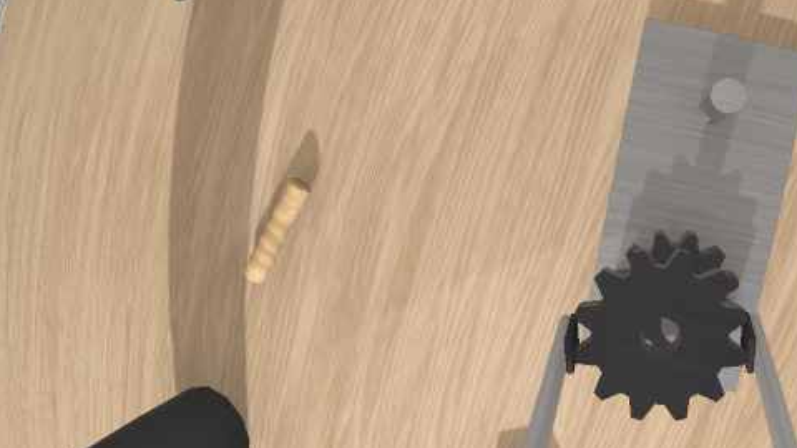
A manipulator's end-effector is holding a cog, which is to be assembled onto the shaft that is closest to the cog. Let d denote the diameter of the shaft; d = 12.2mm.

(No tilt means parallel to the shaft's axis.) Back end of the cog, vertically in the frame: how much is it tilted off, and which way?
6°, up

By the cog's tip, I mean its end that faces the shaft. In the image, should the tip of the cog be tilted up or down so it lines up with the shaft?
up

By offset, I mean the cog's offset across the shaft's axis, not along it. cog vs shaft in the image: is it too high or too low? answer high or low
high

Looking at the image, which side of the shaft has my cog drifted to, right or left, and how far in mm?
Left, 7 mm

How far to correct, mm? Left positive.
-7 mm

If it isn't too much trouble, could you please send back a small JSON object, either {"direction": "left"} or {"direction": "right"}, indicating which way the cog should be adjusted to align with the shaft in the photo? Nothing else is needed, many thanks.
{"direction": "right"}
